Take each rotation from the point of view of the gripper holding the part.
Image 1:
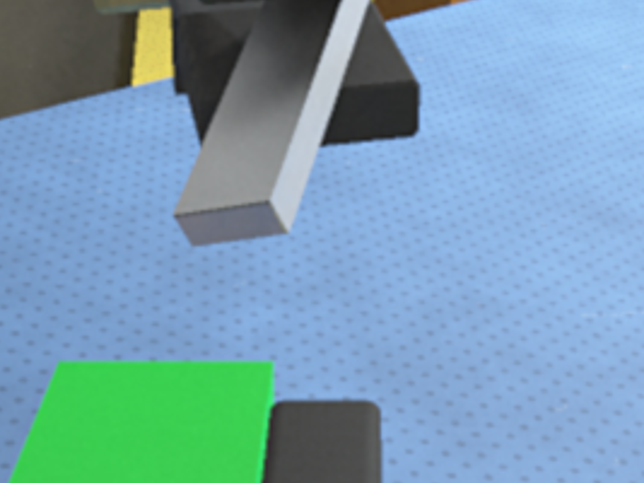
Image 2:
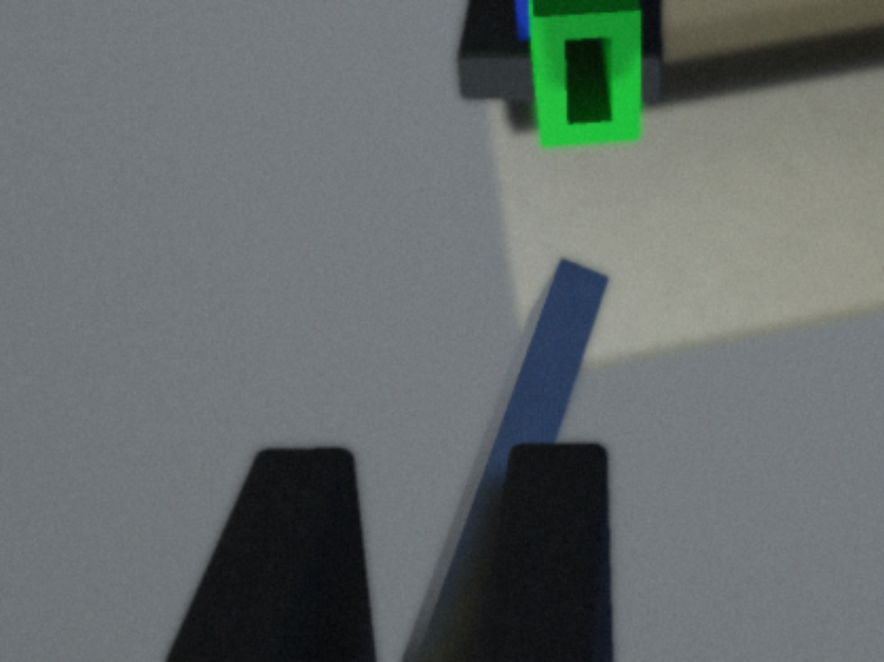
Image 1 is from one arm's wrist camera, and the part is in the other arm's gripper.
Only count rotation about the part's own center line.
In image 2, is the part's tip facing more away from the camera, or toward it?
Away
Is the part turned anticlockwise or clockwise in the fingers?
Clockwise
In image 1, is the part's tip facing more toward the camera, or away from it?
Toward
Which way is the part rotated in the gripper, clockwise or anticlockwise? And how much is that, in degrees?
20° clockwise
